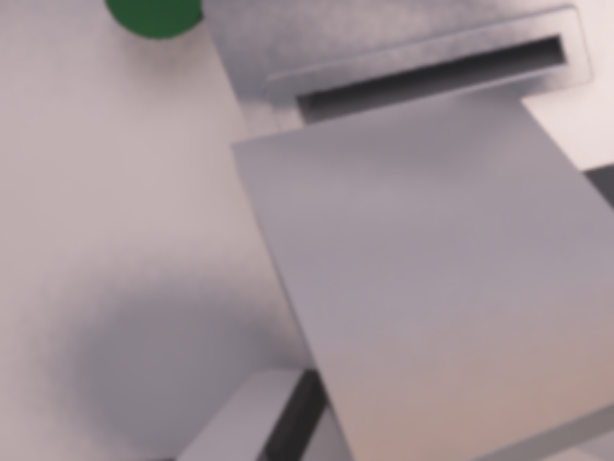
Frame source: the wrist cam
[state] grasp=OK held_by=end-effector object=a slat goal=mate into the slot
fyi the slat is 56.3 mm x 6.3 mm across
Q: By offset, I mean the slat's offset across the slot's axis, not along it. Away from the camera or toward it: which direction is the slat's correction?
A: Toward the camera.
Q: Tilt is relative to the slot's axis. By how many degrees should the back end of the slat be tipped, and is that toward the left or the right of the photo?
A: 22.6°, toward the left.
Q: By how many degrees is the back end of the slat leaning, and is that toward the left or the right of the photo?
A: 22.6°, toward the right.
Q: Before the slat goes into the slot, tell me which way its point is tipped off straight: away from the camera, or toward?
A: Toward
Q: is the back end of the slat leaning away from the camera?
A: yes
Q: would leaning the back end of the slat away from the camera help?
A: no
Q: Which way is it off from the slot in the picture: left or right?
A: Left
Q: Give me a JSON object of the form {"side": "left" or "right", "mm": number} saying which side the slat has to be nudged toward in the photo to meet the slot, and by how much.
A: {"side": "right", "mm": 9.5}
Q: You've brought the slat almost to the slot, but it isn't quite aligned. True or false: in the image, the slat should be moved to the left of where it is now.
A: False
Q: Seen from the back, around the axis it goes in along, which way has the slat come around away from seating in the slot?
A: Clockwise
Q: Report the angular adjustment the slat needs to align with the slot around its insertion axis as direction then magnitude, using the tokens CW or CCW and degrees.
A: CCW 10.3
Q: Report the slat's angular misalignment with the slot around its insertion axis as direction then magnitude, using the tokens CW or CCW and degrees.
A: CW 10.3
